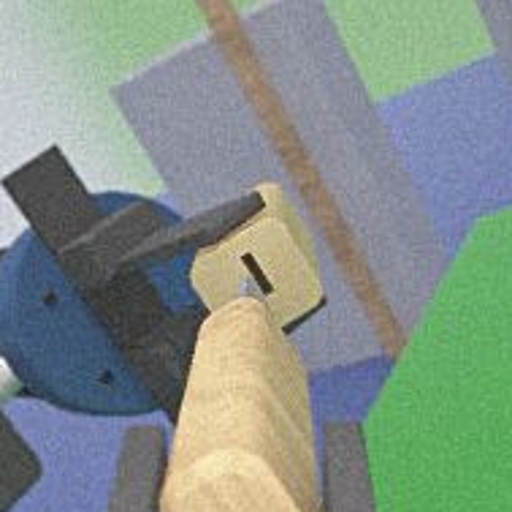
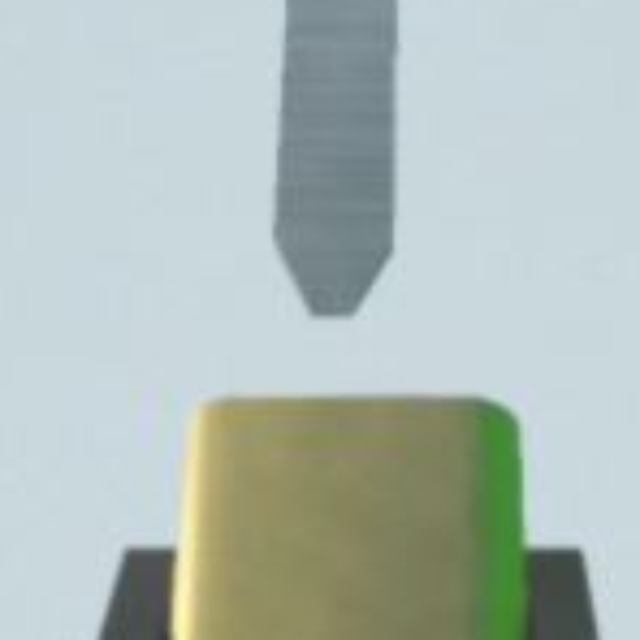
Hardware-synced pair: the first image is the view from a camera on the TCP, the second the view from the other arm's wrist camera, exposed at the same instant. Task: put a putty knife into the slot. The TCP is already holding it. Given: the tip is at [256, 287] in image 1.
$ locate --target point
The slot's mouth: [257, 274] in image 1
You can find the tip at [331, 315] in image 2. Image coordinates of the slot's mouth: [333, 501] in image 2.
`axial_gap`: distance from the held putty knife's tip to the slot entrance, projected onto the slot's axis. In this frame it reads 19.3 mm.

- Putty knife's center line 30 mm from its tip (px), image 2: [340, 63]
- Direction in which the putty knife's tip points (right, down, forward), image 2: [-0.01, 0.88, -0.47]
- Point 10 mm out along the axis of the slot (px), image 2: [335, 400]
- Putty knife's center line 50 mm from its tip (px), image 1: [254, 346]
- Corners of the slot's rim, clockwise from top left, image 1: [239, 257], [249, 251], [275, 290], [265, 296]
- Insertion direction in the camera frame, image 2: [0.00, 0.88, -0.47]

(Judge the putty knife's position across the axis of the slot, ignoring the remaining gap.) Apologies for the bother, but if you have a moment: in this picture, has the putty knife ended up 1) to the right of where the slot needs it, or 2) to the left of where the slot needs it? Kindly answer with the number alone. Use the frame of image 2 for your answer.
2

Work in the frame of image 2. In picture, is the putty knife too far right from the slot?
No

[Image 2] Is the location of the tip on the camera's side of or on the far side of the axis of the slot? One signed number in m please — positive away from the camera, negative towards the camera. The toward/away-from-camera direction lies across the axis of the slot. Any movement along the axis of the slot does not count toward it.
0.0005
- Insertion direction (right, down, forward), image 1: [-0.01, -0.34, 0.94]
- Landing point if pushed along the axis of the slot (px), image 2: [325, 503]
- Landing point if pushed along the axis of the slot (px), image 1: [257, 270]
